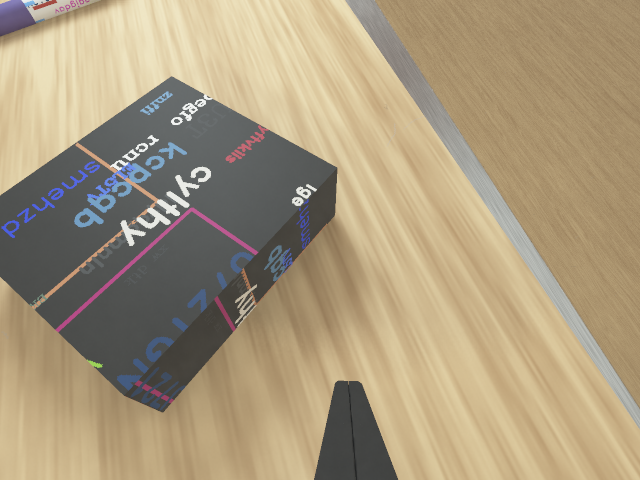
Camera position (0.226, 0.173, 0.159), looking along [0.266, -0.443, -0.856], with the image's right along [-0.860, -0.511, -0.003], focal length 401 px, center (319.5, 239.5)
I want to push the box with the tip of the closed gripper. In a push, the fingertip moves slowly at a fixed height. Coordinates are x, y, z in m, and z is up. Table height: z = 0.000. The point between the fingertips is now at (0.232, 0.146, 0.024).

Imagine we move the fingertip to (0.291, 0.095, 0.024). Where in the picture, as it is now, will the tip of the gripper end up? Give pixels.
(280, 201)

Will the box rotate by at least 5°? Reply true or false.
true

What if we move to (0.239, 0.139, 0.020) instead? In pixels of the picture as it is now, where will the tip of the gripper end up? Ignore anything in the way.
(338, 358)

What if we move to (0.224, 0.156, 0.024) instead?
(353, 430)

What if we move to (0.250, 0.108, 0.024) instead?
(353, 270)

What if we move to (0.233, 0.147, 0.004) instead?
(339, 399)
